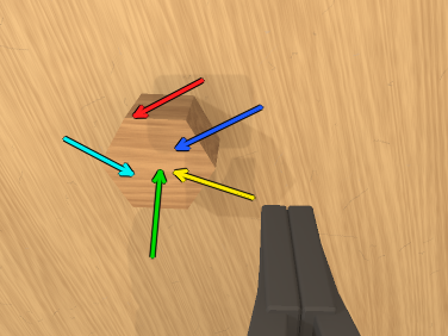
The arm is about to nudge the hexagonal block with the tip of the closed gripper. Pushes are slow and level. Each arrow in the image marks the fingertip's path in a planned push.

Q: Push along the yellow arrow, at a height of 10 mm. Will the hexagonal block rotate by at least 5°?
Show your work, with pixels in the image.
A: The push goes from (252, 197) to (175, 172).
In the image, it goes mostly left.
The center of mass is at (164, 150). Projected to the push's height, it's at (166, 144).
The push's line passes below the center of mass.
Pushing left, below the center of mass, turns it clockwise.
Answer: Yes
